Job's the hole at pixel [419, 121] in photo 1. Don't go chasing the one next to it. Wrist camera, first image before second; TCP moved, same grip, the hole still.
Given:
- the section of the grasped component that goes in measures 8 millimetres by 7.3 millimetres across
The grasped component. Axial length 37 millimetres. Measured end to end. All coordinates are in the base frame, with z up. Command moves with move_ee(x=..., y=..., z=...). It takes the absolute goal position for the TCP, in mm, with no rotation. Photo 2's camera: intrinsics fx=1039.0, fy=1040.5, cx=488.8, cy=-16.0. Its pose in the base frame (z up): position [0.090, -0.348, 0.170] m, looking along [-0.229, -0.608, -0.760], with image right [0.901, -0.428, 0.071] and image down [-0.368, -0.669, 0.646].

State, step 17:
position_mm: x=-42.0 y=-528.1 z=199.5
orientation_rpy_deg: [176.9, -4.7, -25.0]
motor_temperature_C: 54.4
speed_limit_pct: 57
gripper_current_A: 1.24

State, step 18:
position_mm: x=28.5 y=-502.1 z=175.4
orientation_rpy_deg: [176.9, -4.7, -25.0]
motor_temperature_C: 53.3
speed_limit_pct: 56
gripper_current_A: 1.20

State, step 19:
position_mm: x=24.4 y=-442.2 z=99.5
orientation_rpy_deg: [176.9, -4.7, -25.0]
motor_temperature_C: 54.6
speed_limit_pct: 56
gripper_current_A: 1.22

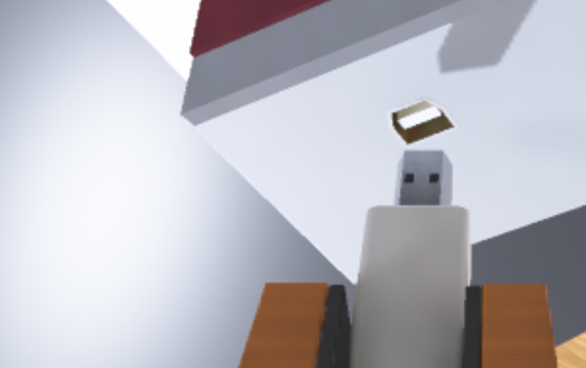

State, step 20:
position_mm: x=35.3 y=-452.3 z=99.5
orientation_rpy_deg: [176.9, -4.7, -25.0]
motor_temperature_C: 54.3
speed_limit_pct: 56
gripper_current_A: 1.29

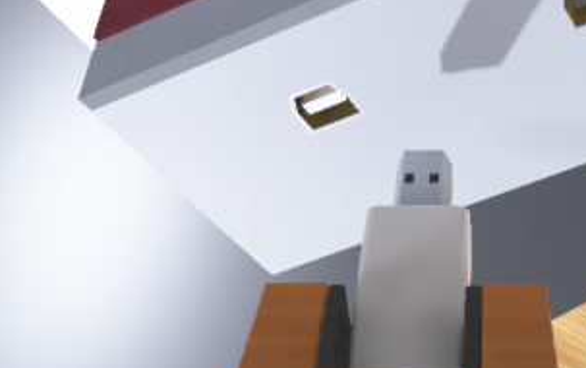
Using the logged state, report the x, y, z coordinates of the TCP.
x=35.3 y=-452.3 z=99.5
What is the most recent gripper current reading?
1.29 A
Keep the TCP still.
move_ee(x=35.3, y=-452.3, z=99.5)
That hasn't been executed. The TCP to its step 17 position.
move_ee(x=-42.0, y=-528.1, z=199.5)
